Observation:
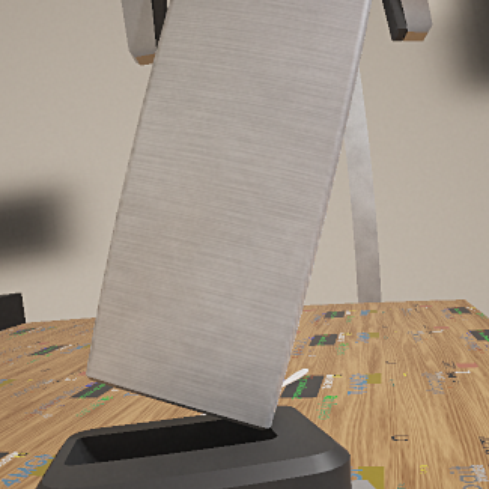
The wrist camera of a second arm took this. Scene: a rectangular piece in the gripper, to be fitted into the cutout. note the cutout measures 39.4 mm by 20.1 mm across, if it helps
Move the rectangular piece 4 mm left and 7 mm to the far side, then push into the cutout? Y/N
No. That move goes the wrong way. Tilt the rectangular piece's back end 18.9° left and 7.9° to the far side, pivoting on its tip. Roll it 17.1° counterclockwise, as seen from its back end. Shift the rectangular piece 4 mm left and 7 mm to the near side. Then guide it straight in.

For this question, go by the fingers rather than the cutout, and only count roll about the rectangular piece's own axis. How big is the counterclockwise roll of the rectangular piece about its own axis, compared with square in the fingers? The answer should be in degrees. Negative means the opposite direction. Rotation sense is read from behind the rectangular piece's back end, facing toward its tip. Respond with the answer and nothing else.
-5.9

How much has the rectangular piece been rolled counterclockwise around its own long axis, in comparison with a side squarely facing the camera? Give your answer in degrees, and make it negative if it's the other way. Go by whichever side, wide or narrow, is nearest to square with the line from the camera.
-10.6

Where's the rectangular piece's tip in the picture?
(184, 394)

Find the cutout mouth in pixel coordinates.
(169, 438)

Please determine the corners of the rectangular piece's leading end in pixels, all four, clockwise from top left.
(88, 379), (118, 363), (272, 407), (264, 430)

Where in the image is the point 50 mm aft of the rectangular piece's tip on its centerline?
(239, 152)

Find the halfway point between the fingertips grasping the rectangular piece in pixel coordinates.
(283, 41)

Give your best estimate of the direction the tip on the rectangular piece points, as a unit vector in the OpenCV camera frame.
[-0.22, 0.95, 0.23]

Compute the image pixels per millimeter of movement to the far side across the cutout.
1.4

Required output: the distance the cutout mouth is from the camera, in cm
10.4 cm

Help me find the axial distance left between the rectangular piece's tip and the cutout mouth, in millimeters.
7 mm

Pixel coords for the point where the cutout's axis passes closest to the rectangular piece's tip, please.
(164, 403)

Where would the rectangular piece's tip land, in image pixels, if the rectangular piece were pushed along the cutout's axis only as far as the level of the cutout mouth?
(188, 427)

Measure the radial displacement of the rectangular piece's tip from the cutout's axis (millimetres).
8 mm
